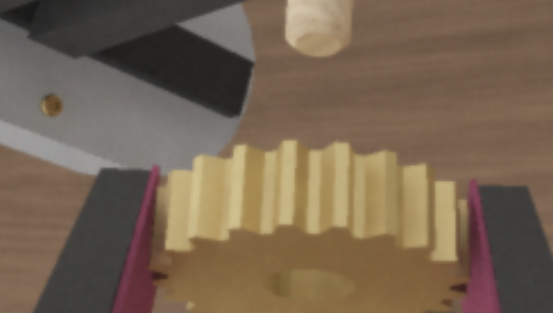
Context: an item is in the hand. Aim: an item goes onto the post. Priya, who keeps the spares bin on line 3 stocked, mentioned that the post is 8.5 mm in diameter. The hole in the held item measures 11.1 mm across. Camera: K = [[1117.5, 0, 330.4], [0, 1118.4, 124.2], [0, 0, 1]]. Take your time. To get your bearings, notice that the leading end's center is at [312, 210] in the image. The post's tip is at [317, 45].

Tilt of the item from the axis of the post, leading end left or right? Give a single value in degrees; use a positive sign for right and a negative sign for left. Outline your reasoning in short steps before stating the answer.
Leading end at [312, 210]
10 mm back along its center line: [309, 286]
If it were straight, that would be at [308, 286]
The difference has a component of 0.5 px right
At about 8.29 px/mm, that's 0.5 / 8.29 = 0.1 mm
Its back end leans asin(0.1 / 10) = 1° that way, so its leading end points left
So: -1

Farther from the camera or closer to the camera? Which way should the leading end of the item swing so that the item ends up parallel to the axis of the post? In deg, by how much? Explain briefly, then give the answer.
Leading end at [312, 210]
10 mm back along its center line: [309, 286]
If it were straight, that would be at [308, 286]
The difference has a component of 0.0 px farther from the camera
At about 2.76 px/mm, that's 0.0 / 2.76 = 0.0 mm
Its back end leans asin(0.0 / 10) = 0° that way
So: 0 degrees

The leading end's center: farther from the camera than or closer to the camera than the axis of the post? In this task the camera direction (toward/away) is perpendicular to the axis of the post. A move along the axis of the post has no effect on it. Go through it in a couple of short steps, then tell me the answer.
Leading end at [312, 210], post at [317, 45]
Gap along the axis ≈ 20.7 mm
Pushed straight on, it lands at [318, 67]
Its miss has a component of 21.9 px farther from the camera
Scale that way ≈ 3.94 px/mm
Offset = 21.9 / 3.94 = 5.6 mm
So: farther

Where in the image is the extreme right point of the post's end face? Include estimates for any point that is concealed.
[340, 46]

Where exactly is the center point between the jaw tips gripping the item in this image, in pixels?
[312, 221]

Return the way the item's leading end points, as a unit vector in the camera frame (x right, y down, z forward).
[0.03, -0.89, 0.46]

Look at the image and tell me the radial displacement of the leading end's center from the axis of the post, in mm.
5.6 mm

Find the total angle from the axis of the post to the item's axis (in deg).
0 degrees
